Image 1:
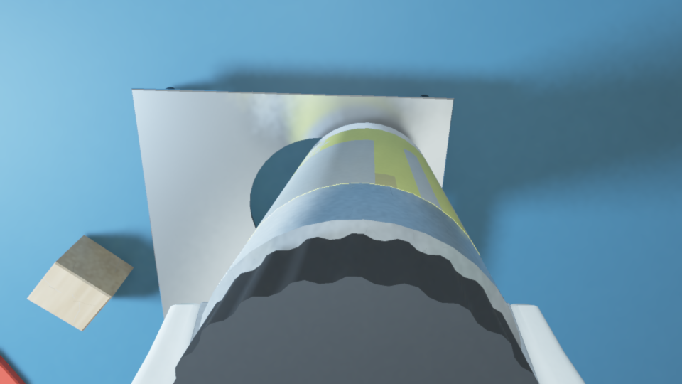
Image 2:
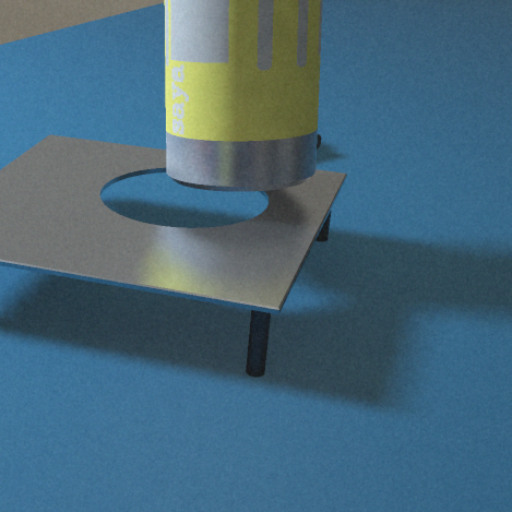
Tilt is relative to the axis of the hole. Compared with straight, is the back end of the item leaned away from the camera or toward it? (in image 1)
Toward the camera
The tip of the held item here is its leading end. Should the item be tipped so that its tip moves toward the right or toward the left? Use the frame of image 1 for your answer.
Its tip should move toward the left.
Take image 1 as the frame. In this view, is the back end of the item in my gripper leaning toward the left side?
Yes
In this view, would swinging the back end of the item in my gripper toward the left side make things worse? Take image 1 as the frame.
Yes
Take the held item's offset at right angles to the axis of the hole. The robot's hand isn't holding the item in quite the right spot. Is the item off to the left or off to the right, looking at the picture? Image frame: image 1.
It's off to the right.
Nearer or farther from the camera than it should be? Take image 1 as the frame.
nearer
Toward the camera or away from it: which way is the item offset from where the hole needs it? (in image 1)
Toward
